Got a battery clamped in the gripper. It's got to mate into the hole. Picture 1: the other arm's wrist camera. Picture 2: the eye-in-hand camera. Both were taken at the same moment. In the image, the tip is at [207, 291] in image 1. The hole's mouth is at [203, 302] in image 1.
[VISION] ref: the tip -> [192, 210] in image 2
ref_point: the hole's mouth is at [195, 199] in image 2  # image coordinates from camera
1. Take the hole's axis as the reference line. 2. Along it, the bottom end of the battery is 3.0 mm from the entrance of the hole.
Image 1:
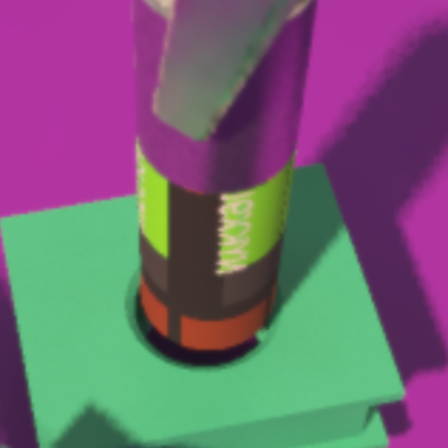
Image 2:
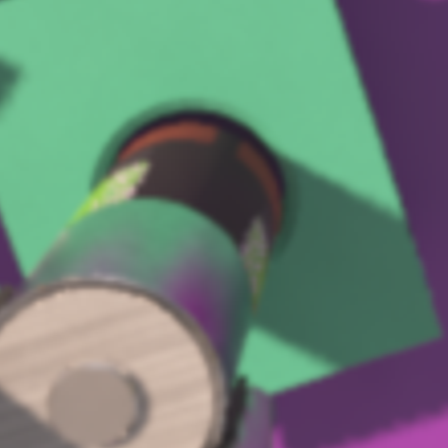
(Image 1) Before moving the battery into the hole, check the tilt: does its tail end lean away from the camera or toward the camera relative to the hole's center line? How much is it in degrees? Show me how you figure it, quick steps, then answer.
If it were straight, the battery would be seen about 32° from end-on
It's seen about 29° from end-on
Its tail end leans 32 - 29 = 3° toward the camera, so its tip points away from the camera
=> Toward, 3 degrees
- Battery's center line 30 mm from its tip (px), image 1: [214, 167]
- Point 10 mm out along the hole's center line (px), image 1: [205, 262]
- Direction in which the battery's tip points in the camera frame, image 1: [0.01, 0.52, 0.85]
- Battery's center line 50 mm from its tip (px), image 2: [124, 343]
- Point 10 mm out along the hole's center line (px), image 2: [190, 219]
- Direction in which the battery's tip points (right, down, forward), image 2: [-0.11, -0.19, 0.98]
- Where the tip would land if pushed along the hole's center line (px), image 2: [193, 204]
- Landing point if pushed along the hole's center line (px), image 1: [207, 303]
